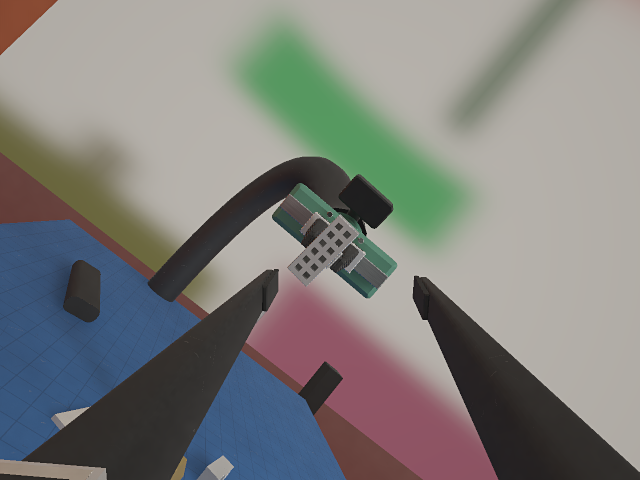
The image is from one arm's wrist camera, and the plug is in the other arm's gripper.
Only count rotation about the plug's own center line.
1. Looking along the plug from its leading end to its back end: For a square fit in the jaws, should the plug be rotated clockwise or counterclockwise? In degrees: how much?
Counterclockwise, 5°
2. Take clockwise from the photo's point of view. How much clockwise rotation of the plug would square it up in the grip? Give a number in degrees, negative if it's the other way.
-5
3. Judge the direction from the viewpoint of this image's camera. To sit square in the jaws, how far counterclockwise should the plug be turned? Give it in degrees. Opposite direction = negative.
5
